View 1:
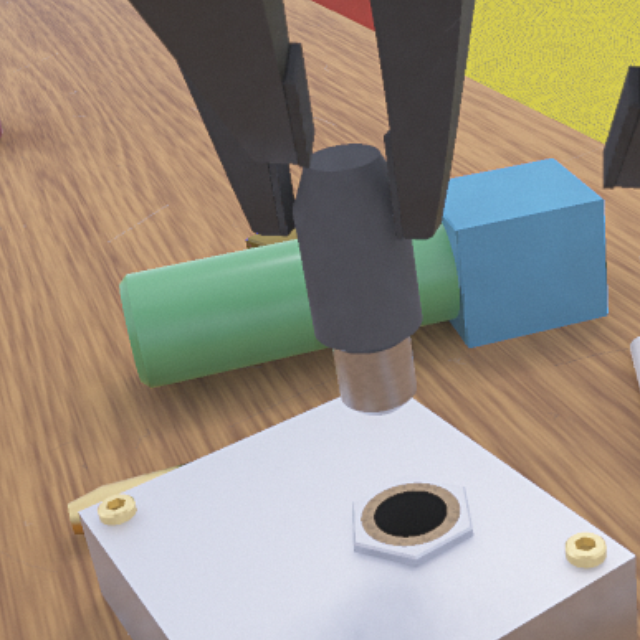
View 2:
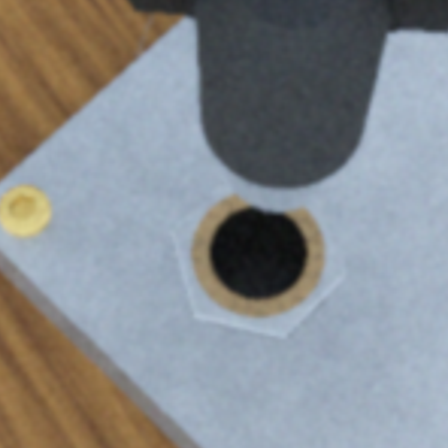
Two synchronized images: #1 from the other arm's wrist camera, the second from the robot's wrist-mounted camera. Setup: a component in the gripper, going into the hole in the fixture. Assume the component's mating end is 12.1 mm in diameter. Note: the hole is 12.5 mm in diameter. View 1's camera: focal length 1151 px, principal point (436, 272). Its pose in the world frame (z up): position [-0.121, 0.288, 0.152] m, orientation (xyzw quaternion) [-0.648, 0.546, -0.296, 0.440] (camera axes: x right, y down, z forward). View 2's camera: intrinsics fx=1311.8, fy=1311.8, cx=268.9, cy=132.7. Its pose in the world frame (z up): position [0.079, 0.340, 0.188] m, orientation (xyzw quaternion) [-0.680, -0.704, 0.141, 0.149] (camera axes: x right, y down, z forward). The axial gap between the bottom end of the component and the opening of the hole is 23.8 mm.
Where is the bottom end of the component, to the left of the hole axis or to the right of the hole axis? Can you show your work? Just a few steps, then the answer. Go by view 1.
Leading end at (380, 400), hole at (410, 513)
Gap along the axis ≈ 23.8 mm
Pushed straight in, it lands at (397, 520)
Its miss has a component of 14.2 px to the left
Scale that way ≈ 5.98 px/mm
Offset = 14.2 / 5.98 = 2.4 mm
Answer: Left
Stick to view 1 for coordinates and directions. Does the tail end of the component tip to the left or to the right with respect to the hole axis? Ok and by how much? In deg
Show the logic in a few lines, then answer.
Leading end at (380, 400)
30 mm back along its center line: (353, 228)
If it were straight, that would be at (356, 228)
The difference has a component of 2.8 px to the left
At about 6.84 px/mm, that's 2.8 / 6.84 = 0.4 mm
Its tail end leans asin(0.4 / 30) = 1° that way, so its leading end points to the right
Answer: Left, 1 degree
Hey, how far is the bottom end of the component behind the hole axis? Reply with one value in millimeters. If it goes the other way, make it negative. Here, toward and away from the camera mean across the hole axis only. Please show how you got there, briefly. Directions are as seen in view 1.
View 1: leading end at (380, 400), hole at (410, 513)
View 2: leading end at (277, 165), hole at (258, 252)
Let g be the gap along the axis, d the offset away from view 1's camera, and s the offset to the right in view 1
s ≈ -2.4 mm
In view 1 it looks 18.0 mm out along the axis: 0.79 g + 0.61 d = 18.0
In view 2 it looks 9.5 mm out along the axis: 0.32 g - 0.89 d - 0.32 s = 9.5
Solving: g = 23.8 mm, d = -1.3 mm
Answer: -1.3
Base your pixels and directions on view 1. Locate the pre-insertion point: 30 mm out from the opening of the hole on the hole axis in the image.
(390, 360)
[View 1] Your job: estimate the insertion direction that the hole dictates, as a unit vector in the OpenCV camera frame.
[0.10, 0.89, 0.44]
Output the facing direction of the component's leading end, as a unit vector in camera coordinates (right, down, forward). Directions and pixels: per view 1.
[0.11, 0.89, 0.44]
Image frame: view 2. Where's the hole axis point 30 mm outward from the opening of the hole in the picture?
(261, 160)
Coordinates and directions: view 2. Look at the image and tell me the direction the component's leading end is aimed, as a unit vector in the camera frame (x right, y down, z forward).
[-0.03, 0.40, 0.91]
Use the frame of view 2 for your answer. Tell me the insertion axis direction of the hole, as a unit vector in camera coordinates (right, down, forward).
[-0.02, 0.40, 0.92]
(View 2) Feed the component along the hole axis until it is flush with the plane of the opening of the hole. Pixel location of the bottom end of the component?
(273, 236)
